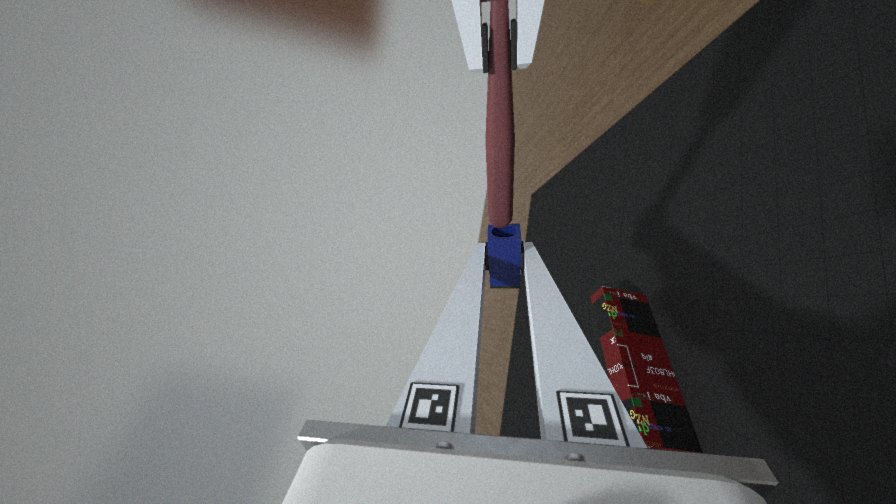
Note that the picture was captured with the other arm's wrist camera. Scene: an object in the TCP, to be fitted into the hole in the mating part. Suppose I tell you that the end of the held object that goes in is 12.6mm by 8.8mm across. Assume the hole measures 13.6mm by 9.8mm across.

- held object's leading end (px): [500, 224]
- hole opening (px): [504, 231]
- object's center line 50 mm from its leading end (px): [500, 135]
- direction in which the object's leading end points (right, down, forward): [0.12, 0.71, 0.70]
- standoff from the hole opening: 5.7 mm
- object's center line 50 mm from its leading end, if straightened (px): [498, 131]
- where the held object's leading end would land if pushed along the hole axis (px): [500, 232]
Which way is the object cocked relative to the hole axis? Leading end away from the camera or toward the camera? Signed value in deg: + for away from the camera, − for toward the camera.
5
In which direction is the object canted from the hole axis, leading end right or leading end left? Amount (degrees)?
left, 1°
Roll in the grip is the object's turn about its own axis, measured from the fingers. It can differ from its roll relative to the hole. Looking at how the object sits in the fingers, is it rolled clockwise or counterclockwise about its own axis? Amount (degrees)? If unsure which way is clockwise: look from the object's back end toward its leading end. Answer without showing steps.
0°
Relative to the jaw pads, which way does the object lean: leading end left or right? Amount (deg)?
left, 1°
